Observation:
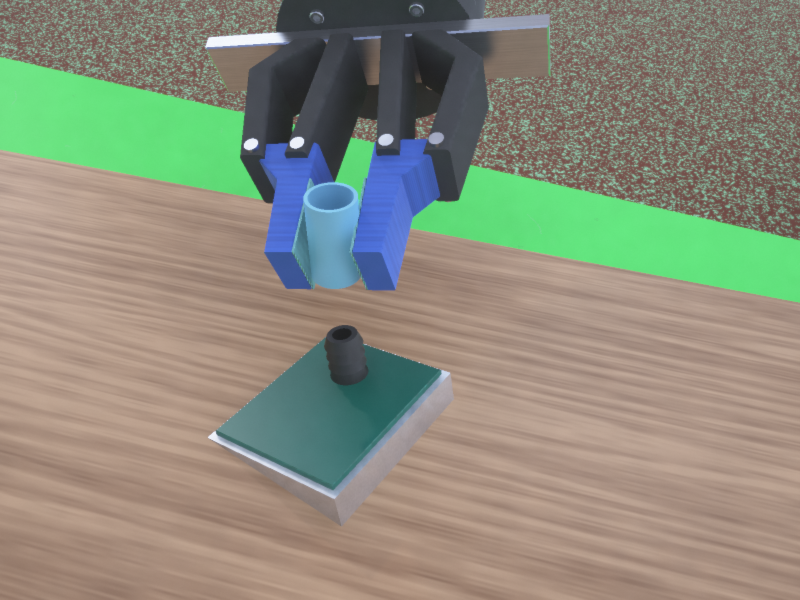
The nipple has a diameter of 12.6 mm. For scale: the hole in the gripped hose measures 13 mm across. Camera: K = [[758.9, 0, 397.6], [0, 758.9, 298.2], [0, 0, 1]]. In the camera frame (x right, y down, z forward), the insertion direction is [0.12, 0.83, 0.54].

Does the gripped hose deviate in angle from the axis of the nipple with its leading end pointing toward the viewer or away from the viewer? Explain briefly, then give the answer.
Leading end at (336, 273)
20 mm back along its center line: (332, 218)
If it were straight, that would be at (325, 214)
The difference has a component of 4.5 px toward the viewer
At about 1.55 px/mm, that's 4.5 / 1.55 = 2.9 mm
Its rear end leans asin(2.9 / 20) = 8° that way, so its leading end points away from the viewer
=> away

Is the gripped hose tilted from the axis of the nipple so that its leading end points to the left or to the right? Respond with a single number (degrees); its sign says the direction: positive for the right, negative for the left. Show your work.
Leading end at (336, 273)
20 mm back along its center line: (332, 218)
If it were straight, that would be at (325, 214)
The difference has a component of 5.8 px to the right
At about 3.51 px/mm, that's 5.8 / 3.51 = 1.7 mm
Its rear end leans asin(1.7 / 20) = 5° that way, so its leading end points to the left
=> -5

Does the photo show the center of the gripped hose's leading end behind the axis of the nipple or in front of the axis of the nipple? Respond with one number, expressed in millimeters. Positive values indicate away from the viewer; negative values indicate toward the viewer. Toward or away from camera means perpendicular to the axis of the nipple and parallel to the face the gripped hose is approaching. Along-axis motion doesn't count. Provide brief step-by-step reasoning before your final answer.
Leading end at (336, 273), nipple at (341, 334)
Gap along the axis ≈ 20.9 mm
Pushed straight on, it lands at (347, 329)
Its miss has a component of 3.1 px away from the viewer
Scale that way ≈ 1.81 px/mm
Offset = 3.1 / 1.81 = 1.7 mm
=> 1.7
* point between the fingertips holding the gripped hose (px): (331, 271)
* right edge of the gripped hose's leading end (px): (361, 270)
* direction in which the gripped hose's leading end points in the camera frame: [0.01, 0.76, 0.65]
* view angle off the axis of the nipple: 55 deg
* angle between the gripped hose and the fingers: 70 deg
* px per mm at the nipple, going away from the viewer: 1.8
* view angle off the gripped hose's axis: 52 deg
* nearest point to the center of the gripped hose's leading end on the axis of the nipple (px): (331, 277)
